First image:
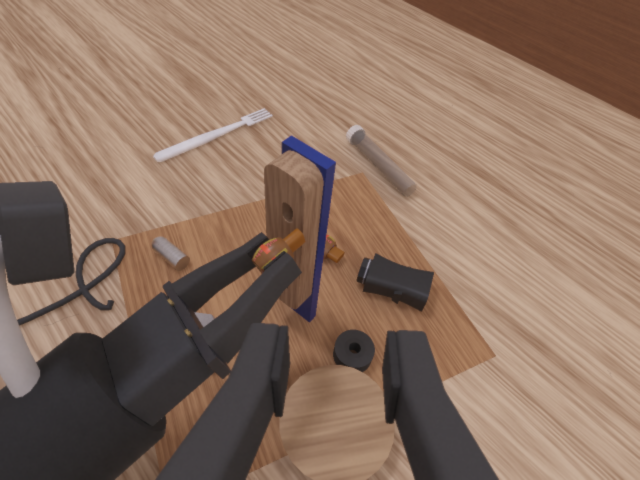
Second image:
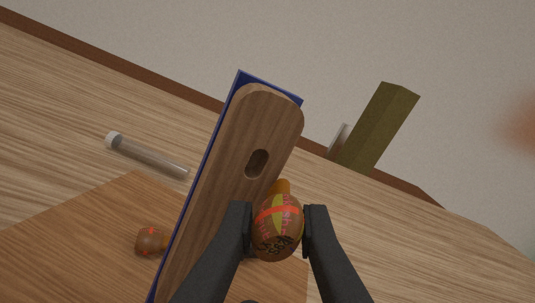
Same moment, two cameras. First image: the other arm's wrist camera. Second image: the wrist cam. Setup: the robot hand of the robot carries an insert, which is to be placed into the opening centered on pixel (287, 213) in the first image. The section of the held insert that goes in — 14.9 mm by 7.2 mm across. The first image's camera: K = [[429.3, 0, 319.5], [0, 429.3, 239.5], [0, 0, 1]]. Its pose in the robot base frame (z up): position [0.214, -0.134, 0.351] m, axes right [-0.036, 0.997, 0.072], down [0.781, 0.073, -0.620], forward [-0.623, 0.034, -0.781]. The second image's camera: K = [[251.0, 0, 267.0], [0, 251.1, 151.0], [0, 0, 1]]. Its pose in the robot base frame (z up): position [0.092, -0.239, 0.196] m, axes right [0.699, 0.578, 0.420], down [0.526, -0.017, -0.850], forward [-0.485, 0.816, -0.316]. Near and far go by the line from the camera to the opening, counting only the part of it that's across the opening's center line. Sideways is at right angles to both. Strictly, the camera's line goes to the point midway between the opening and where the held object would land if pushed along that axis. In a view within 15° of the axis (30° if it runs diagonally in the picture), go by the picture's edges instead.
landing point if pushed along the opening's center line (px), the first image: [304, 232]
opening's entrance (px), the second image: [256, 164]
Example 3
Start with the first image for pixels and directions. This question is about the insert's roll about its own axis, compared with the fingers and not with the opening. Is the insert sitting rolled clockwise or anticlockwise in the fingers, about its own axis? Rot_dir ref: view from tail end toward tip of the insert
clockwise
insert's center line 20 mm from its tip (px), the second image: [276, 221]
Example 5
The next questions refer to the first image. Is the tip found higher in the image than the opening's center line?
no
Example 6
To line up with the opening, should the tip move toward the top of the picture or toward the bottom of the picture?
up
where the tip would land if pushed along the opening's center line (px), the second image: [276, 184]
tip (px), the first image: [301, 235]
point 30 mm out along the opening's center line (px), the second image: [270, 203]
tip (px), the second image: [278, 188]
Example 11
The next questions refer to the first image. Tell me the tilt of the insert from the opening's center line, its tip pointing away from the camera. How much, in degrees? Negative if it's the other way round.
-18
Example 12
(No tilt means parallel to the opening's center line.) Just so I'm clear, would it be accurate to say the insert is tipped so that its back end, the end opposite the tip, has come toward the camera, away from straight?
No
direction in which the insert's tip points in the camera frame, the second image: [0.06, -0.59, 0.81]
